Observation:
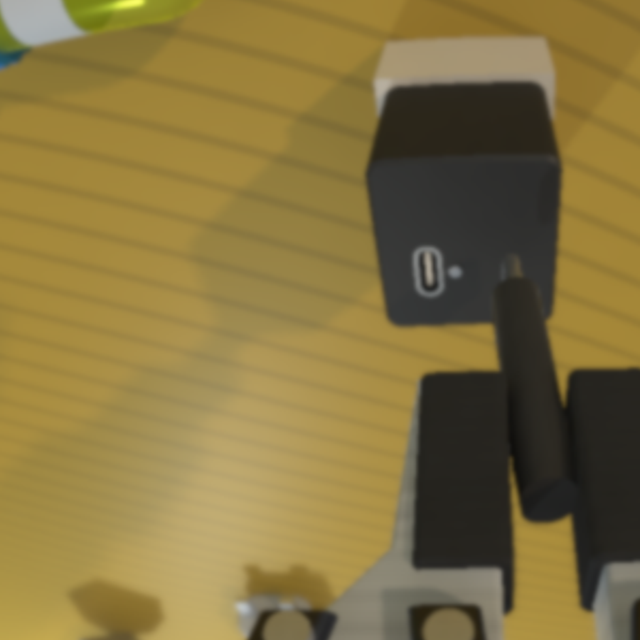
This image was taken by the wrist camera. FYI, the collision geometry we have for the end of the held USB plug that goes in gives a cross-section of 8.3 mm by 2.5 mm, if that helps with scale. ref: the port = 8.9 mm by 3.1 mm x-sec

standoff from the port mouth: 5.1 mm
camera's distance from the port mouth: 11.4 cm
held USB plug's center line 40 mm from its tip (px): (546, 487)
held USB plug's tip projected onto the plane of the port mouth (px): (508, 254)
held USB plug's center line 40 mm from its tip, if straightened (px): (524, 488)
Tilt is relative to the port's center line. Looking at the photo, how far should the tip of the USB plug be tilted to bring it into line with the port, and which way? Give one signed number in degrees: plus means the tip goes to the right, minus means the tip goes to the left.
4°
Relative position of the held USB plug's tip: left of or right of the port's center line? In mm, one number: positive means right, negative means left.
13.0
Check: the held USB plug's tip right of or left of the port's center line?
right
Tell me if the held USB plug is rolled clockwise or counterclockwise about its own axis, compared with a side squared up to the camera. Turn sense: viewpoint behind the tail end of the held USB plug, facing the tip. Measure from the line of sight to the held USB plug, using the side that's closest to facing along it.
clockwise
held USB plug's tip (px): (510, 274)
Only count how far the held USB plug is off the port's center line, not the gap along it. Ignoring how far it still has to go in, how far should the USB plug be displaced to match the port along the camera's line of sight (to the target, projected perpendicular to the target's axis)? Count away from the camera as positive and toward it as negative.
+3.5 mm
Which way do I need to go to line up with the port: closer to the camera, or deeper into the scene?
Deeper into the scene.
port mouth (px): (428, 272)
